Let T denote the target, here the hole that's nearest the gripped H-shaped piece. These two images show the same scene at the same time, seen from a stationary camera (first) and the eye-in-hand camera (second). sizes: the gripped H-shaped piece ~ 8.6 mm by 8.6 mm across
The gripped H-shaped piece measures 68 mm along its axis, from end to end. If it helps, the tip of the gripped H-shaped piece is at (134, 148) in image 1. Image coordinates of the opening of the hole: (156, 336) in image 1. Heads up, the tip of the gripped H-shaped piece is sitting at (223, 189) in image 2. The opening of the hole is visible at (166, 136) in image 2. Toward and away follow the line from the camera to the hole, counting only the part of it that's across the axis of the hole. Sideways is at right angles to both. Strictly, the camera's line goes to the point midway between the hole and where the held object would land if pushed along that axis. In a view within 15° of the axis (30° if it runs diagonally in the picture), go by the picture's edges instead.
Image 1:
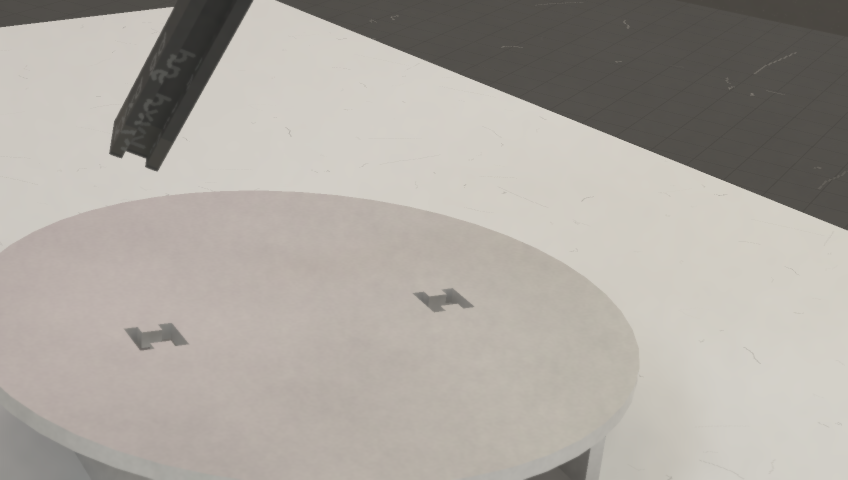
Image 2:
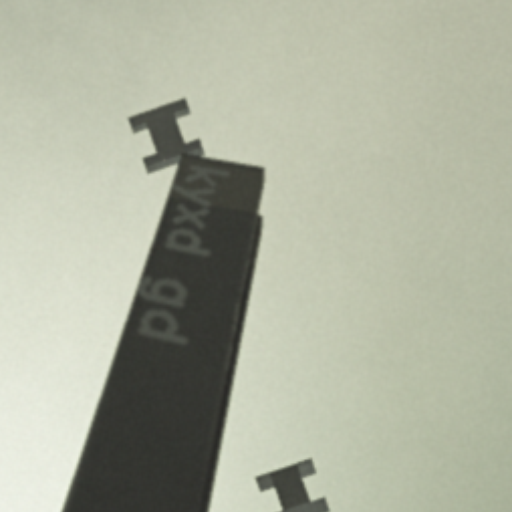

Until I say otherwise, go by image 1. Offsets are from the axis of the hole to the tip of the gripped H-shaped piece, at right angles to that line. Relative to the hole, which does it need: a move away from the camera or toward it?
toward
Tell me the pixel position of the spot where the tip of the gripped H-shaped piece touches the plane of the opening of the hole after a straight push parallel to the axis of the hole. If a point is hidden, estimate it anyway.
(127, 332)
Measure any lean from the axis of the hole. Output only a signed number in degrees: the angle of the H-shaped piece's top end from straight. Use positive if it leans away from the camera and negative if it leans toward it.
-21
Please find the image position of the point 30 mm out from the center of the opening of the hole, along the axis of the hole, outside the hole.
(163, 177)
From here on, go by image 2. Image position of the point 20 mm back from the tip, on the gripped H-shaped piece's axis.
(183, 341)
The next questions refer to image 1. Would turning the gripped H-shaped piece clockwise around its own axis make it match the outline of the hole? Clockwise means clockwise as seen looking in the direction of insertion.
No
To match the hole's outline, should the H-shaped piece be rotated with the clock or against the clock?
against
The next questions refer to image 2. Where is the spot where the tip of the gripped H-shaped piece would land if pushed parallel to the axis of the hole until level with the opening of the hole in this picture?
(176, 102)
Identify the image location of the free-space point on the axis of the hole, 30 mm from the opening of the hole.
(201, 218)
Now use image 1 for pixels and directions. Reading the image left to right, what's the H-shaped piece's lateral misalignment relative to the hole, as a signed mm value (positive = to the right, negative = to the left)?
-5 mm
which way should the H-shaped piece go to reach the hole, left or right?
right
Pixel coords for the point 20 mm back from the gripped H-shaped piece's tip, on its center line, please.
(181, 62)
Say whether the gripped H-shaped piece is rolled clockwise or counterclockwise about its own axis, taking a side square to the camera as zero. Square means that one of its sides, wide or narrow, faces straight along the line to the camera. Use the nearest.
Counterclockwise
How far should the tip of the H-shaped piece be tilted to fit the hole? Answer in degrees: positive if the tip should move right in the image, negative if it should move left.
+20°
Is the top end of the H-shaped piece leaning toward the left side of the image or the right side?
Right side
